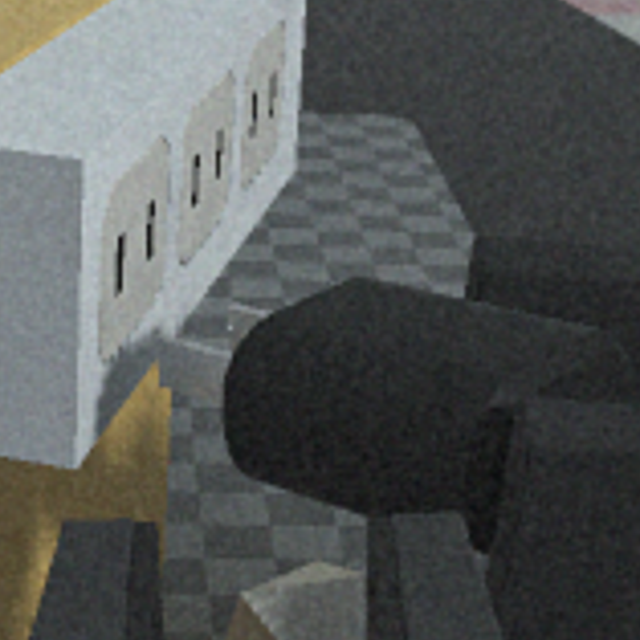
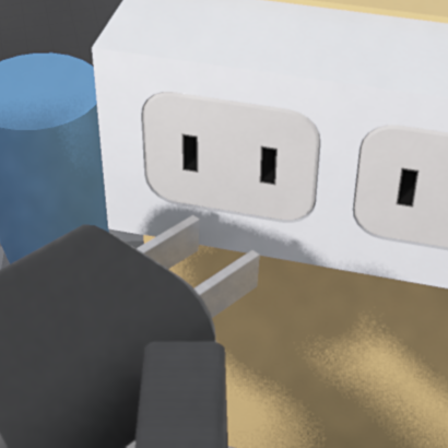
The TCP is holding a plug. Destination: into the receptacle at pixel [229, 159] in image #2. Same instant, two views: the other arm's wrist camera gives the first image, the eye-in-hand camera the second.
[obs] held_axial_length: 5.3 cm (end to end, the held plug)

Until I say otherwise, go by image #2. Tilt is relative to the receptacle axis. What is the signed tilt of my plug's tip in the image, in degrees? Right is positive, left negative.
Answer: 29°
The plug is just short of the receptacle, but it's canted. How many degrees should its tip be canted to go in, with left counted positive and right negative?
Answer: +29°
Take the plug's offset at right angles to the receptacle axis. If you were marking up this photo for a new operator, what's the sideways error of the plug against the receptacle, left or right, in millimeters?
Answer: Right, 4.5 mm
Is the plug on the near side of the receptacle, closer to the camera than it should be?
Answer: No
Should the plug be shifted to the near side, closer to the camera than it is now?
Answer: Yes
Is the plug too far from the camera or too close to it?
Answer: Too far from the camera, by 11.2 mm.
